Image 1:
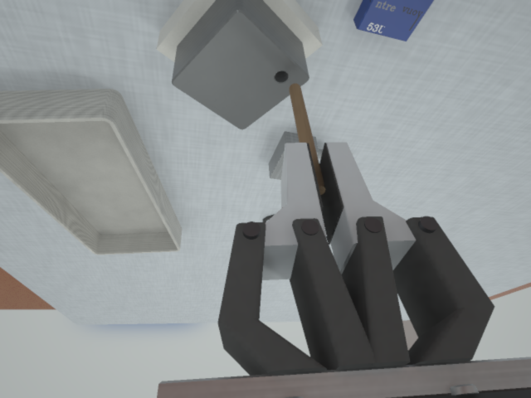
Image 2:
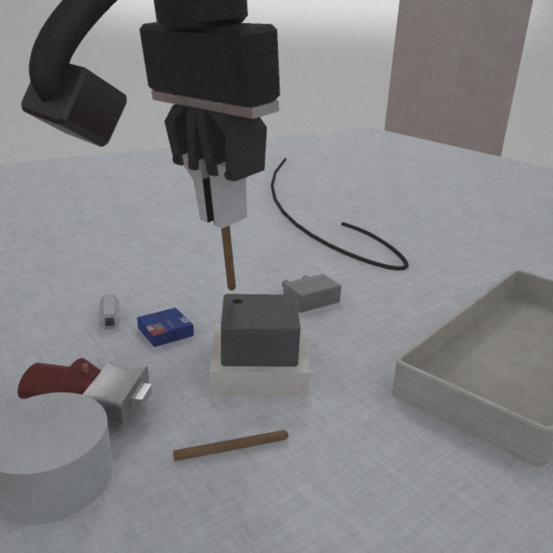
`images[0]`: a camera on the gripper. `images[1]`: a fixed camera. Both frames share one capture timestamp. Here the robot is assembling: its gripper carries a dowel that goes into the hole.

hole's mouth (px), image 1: (281, 77)
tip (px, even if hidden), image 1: (294, 86)
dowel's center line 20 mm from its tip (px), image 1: (300, 112)
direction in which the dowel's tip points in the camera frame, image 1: [-0.07, -0.78, 0.63]
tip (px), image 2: (232, 289)
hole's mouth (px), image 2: (237, 301)
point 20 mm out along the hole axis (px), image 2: (237, 273)
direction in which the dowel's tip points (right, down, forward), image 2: [0.05, 0.87, 0.49]
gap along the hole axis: 6.2 mm
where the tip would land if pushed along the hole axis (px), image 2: (231, 298)
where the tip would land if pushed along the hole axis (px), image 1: (292, 77)
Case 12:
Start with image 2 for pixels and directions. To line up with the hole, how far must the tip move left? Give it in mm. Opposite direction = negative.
-3.6
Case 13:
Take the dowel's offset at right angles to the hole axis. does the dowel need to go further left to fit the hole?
no
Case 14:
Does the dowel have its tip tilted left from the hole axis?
no
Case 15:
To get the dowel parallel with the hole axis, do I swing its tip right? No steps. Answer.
no
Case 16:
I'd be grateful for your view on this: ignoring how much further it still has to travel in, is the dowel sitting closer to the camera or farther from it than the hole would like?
farther
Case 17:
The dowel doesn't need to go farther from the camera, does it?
No, it doesn't.
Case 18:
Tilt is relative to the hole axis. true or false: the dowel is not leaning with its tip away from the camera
false
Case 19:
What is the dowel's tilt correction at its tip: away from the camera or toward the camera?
The tip needs 5° toward the camera.
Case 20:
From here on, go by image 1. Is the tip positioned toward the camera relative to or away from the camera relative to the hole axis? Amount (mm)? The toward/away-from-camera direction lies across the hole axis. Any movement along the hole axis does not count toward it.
1.3 mm away
